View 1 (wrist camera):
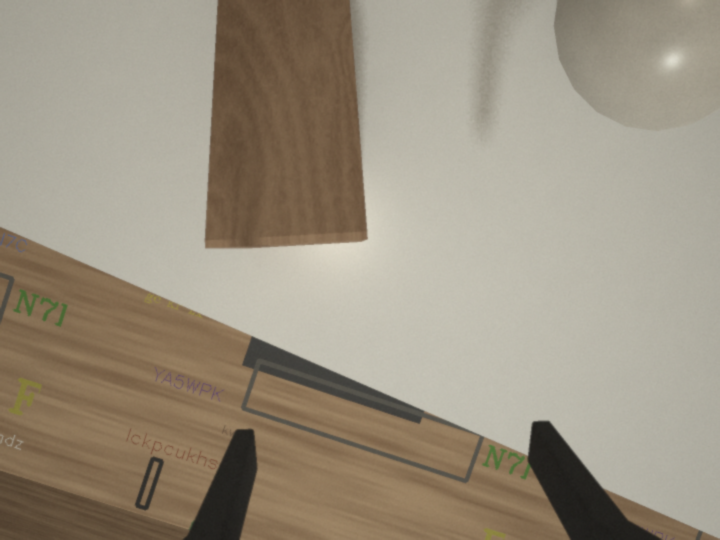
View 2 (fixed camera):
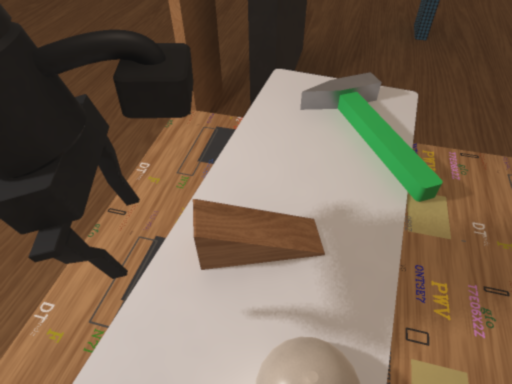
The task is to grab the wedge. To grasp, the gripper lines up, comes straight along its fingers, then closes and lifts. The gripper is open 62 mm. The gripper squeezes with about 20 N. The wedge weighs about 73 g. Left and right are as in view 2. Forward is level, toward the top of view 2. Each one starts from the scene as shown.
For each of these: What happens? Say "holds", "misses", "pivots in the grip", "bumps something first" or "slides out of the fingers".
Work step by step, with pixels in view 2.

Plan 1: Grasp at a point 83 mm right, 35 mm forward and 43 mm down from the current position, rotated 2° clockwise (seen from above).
Open fingertips: (240, 206) and (242, 262)
Their height above the table: 21 mm
Way in: clear.
The fingers overlap it by 20 mm from their tips.
Width at the pads: 41 mm
Once gripped, the pads press on it about 5° from head-on.
Weight: about 73 g
Center of mass: (242, 235)
The pads can hold that.
Answer: holds

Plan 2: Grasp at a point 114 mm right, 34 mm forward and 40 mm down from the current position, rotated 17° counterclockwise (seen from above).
Open fingertips: (262, 206) and (292, 258)
Their height above the table: 24 mm
Way in: clear.
The fingers overlap it by 4 mm from their tips.
They meet a corner or a slope.
That's too steep for friction to hold.
Answer: slides out of the fingers

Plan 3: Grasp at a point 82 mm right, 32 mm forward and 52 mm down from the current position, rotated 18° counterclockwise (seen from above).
Open fingertips: (229, 216) and (255, 268)
Their height above the table: 12 mm
Way in: clear.
The fingers overlap it by 33 mm from their tips.
Width at the pads: 45 mm
Once gripped, the pads press on it about 10° from head-on.
Weight: about 73 g
Center of mass: (242, 235)
The pads can hold that.
Answer: holds

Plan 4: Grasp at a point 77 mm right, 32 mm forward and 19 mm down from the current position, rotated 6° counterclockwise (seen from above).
Open fingertips: (228, 191) and (240, 247)
Their height above the table: 45 mm
Way in: clear.
Between the pads: nothing. They close 5 mm short of it.
Answer: misses

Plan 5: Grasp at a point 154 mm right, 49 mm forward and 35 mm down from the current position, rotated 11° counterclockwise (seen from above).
Open fingertips: (308, 190) and (335, 241)
Their height above the table: 28 mm
Way in: clear.
Between the pads: nothing. They close 24 mm short of it.
Answer: misses

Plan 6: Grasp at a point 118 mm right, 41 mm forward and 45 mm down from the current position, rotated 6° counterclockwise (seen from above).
Open fingertips: (272, 203) and (289, 256)
Their height above the table: 18 mm
Way in: clear.
The fingers overlap it by 5 mm from their tips.
Width at the pads: 40 mm
Once gripped, the pads press on it head-on.
Weight: about 73 g
Center of mass: (242, 235)
The pads can hold that.
Answer: holds
